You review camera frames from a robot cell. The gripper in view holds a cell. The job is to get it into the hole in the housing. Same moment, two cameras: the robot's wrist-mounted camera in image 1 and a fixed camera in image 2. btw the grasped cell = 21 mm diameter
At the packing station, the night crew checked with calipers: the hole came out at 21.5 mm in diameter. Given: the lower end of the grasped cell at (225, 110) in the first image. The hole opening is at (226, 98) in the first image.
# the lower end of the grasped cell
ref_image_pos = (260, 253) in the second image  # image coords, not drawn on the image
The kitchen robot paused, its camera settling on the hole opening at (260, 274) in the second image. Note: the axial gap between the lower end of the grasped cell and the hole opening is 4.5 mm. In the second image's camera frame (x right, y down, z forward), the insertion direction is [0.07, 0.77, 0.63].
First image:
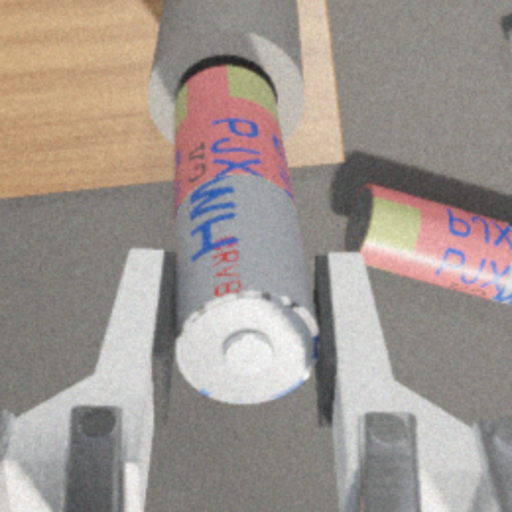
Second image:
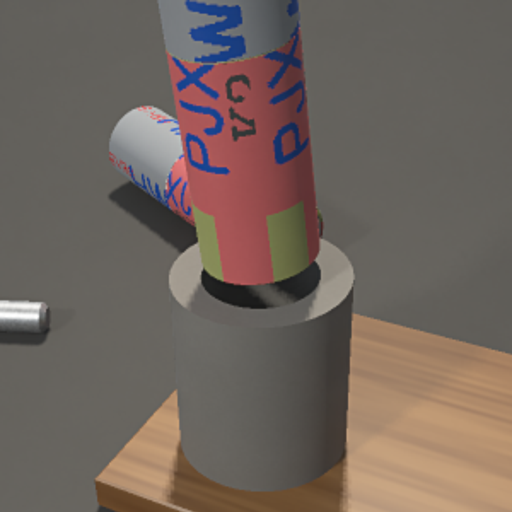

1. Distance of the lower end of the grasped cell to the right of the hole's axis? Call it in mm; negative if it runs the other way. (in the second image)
0.0
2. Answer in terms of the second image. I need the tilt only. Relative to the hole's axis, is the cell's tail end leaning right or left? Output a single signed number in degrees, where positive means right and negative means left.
-6
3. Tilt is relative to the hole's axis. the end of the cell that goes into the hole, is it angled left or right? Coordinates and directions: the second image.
right
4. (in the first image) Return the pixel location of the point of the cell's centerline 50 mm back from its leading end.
(240, 263)
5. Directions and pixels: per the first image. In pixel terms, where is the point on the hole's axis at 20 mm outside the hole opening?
(223, 154)
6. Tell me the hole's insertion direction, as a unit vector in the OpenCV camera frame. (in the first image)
[0.02, -0.49, 0.87]
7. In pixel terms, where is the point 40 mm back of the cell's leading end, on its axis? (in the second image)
(232, 33)
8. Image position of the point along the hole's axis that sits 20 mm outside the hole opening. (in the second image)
(259, 173)
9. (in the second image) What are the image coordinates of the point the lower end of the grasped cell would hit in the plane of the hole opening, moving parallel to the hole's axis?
(260, 274)
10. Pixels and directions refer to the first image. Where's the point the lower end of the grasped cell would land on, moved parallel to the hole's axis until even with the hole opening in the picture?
(226, 98)
